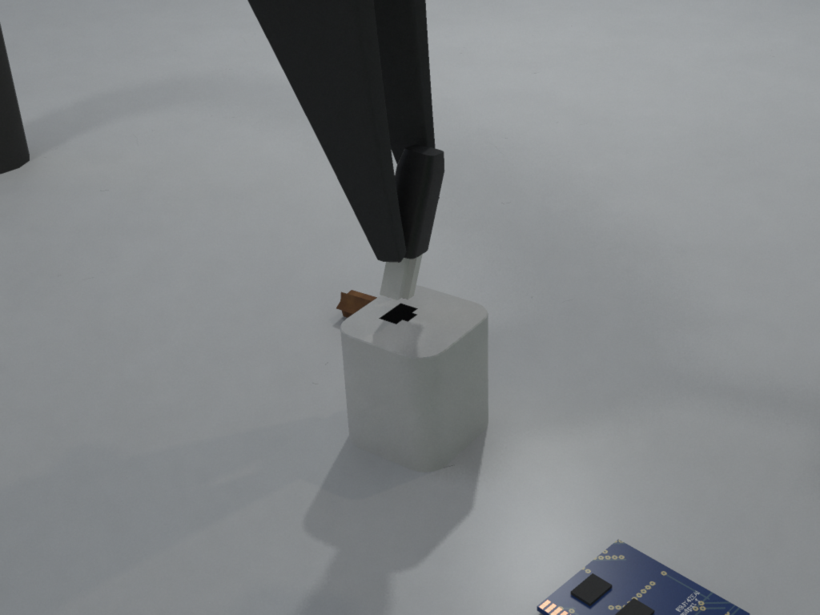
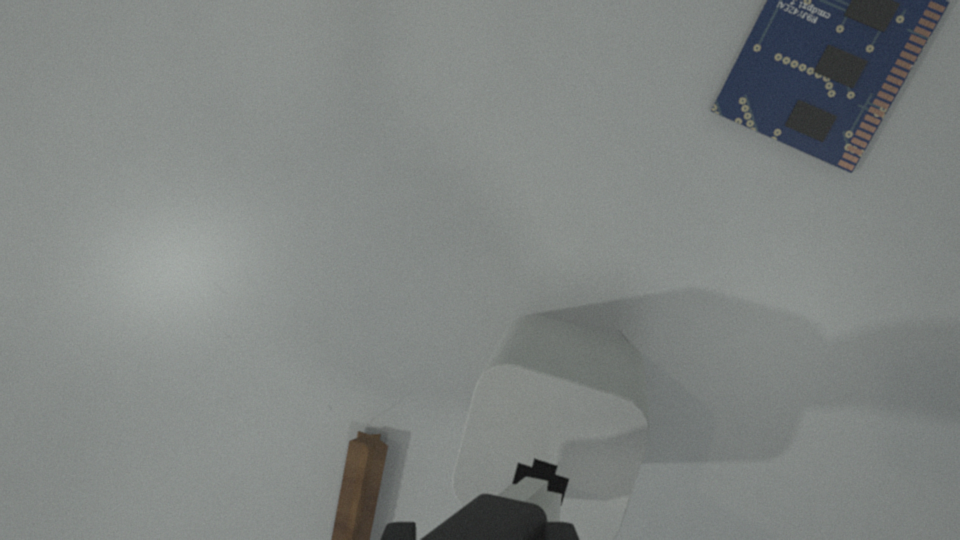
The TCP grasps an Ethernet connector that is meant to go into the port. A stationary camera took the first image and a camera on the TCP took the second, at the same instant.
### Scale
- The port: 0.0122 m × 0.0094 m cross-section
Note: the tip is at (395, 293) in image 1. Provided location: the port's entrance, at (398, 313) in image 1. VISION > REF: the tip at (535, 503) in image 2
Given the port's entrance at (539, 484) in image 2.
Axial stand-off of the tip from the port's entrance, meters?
0.007 m
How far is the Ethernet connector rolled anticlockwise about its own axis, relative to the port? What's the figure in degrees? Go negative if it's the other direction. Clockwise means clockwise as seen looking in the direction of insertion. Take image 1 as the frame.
13.1
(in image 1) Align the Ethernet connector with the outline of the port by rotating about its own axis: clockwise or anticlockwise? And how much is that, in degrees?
13.1° clockwise
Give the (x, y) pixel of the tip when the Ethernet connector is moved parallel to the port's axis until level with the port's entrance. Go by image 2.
(539, 487)
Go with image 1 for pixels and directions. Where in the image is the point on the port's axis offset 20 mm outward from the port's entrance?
(395, 259)
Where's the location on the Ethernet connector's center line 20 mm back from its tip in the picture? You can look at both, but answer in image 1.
(407, 235)
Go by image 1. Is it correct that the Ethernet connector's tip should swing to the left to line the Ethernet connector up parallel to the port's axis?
No
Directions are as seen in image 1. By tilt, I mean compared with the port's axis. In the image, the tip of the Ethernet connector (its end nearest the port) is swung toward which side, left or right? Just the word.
left
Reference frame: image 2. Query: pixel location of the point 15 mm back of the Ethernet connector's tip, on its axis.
(509, 527)
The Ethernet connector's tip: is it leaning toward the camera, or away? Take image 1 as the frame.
toward
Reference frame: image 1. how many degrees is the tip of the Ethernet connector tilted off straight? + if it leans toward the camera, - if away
+9.0°
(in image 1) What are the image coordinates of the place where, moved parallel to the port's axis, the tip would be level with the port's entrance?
(396, 313)
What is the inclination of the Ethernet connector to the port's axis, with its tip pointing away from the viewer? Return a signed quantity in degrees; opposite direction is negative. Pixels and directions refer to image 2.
6.5
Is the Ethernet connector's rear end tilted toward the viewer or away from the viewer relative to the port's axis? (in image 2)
Toward
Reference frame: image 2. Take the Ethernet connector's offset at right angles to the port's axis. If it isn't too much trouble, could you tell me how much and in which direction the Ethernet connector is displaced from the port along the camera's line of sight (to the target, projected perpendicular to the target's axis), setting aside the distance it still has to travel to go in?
1 mm away from the camera
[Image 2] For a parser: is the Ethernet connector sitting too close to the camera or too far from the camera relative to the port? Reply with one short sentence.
It is too far from the camera.
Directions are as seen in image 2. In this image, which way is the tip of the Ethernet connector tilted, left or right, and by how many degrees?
Right, 15.0 degrees
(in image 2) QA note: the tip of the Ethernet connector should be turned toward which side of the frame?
Left
